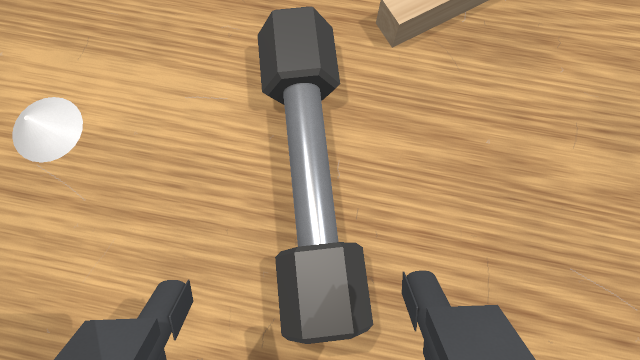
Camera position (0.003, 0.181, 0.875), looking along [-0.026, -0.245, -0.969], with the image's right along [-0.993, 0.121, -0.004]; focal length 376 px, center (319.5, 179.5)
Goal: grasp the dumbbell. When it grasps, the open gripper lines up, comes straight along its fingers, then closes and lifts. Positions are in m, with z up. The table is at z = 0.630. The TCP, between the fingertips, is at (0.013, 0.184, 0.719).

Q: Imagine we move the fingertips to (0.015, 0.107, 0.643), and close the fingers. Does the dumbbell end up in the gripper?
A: Yes
